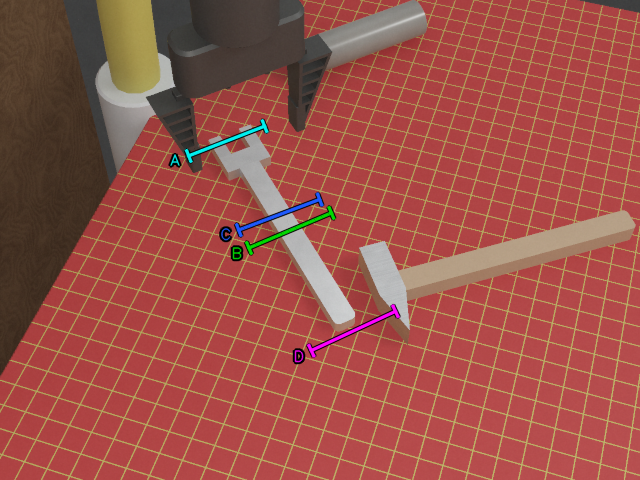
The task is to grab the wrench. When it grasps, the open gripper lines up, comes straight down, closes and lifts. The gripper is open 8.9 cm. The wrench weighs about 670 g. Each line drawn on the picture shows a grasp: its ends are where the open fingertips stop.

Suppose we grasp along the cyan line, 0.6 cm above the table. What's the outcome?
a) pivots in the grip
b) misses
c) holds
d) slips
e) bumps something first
a
